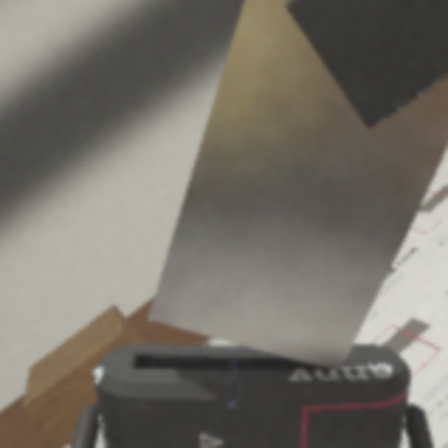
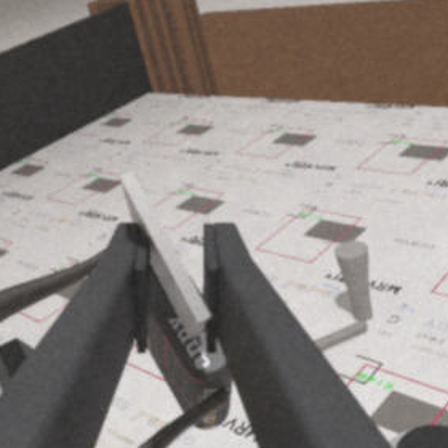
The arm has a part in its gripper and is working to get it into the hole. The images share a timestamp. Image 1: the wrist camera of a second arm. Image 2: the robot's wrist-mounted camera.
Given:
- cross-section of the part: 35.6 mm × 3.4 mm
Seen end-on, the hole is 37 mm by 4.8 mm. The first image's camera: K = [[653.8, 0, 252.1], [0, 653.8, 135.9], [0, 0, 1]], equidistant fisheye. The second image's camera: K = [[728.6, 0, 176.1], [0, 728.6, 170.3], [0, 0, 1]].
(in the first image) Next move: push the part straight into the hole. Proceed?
No. Swing the part's tail end 17 degrees to the left and 9 degrees further from the camera, pivoting on its tip. Shift the part 2.1 mm to the left and 1.7 mm further from the camera. Then push it straight in.
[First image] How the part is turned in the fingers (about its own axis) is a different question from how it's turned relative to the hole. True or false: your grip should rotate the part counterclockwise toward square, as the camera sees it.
False
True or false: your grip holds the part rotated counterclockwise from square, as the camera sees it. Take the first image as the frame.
True
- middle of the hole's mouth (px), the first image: (234, 362)
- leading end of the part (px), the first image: (245, 341)
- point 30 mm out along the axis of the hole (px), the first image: (232, 211)
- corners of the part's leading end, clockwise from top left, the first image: (151, 307), (338, 358), (339, 370), (147, 319)
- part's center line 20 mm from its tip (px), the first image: (281, 252)
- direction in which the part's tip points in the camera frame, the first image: [-0.30, 0.88, 0.36]
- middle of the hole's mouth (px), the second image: (170, 285)
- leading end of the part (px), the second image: (168, 285)
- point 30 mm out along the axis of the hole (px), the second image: (166, 240)
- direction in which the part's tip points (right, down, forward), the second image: [0.00, 0.26, 0.97]
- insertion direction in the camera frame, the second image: [0.03, 0.57, 0.82]
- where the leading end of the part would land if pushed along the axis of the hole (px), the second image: (168, 293)
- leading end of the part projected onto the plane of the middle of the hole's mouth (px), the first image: (245, 367)
